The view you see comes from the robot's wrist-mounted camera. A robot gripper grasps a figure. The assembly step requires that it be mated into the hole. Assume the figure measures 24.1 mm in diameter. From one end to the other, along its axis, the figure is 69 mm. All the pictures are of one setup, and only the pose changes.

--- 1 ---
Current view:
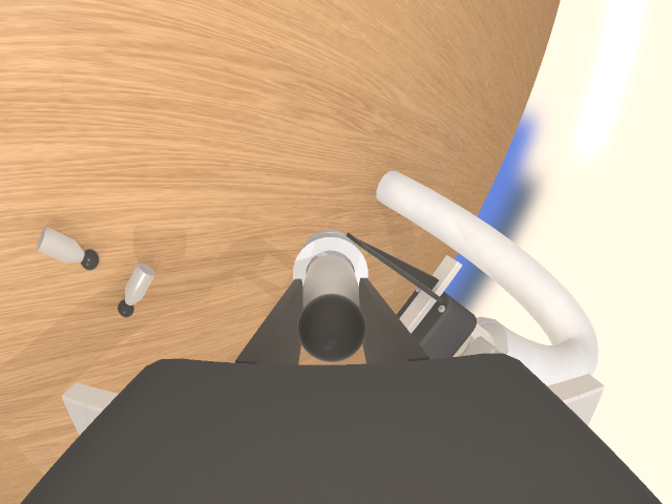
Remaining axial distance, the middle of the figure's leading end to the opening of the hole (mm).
Hard to tell when looking along the axis: about 0 to 16 mm. A look from the side would help.

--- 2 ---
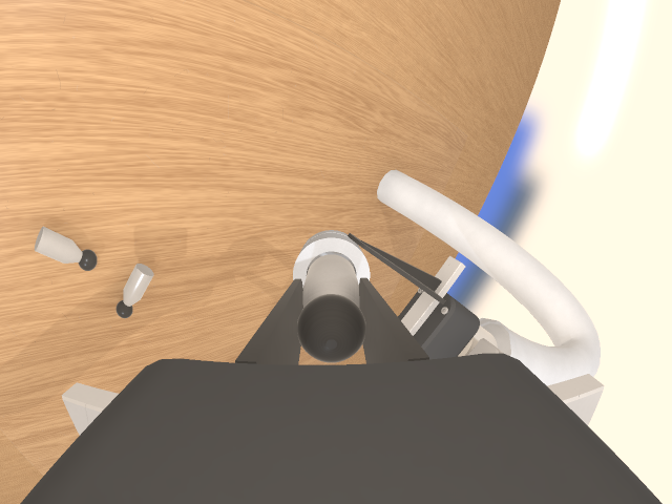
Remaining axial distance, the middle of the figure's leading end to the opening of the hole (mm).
Hard to tell when looking along the axis: about 0 to 11 mm. A look from the side would help.

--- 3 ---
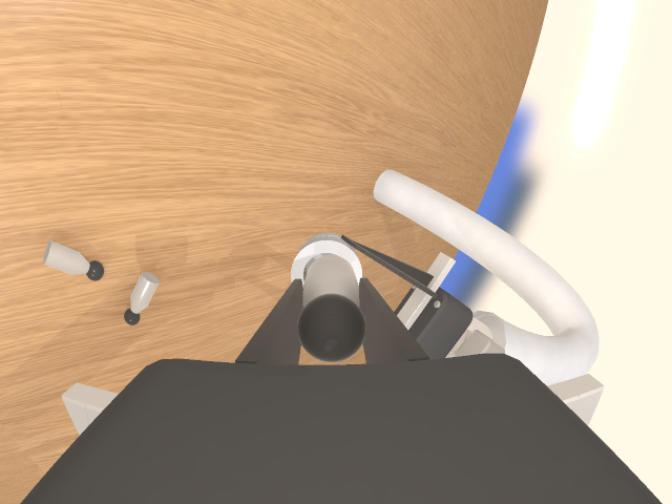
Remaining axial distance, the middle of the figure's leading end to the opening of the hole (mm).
Hard to tell when looking along the axis: about 6 to 24 mm. A look from the side would help.

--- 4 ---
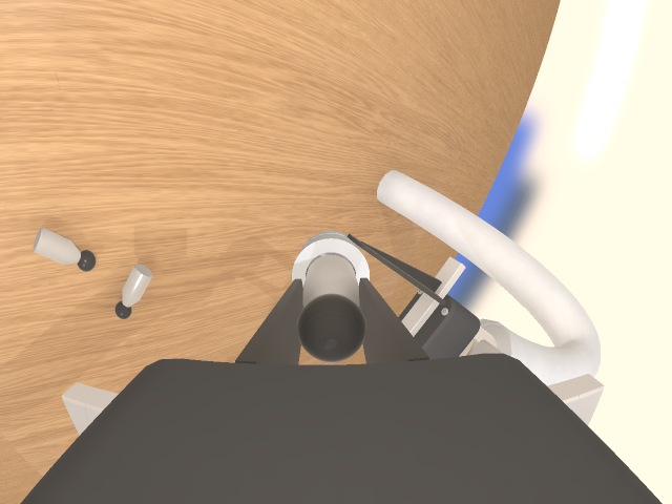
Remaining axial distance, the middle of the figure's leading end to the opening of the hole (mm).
Hard to tell when looking along the axis: about 0 to 10 mm. A look from the side would help.

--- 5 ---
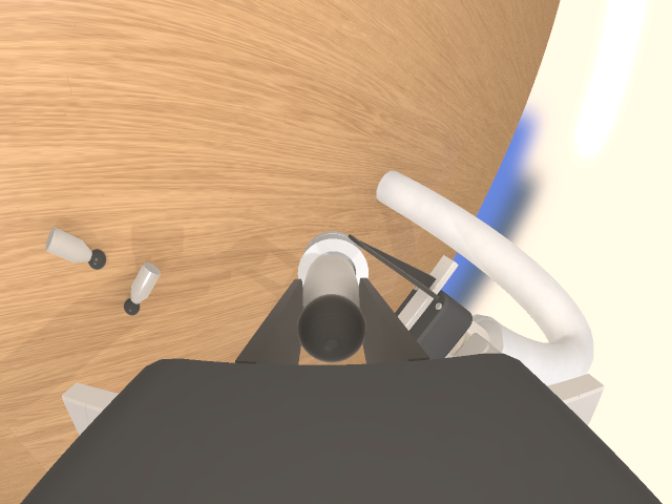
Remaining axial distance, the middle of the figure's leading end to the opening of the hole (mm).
Hard to tell when looking along the axis: about 8 to 26 mm. A look from the side would help.
